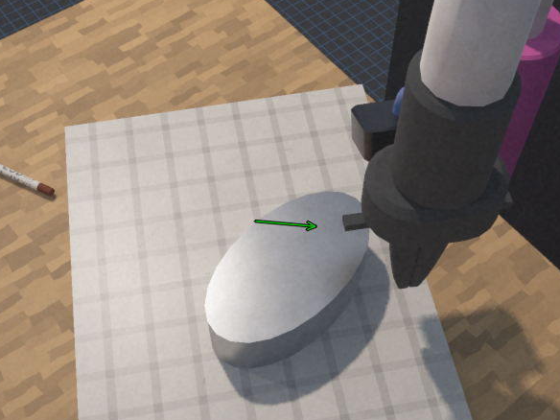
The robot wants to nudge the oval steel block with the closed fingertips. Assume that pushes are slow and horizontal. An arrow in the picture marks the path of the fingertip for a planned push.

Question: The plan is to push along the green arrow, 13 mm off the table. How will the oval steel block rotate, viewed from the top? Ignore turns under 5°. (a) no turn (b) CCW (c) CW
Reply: c
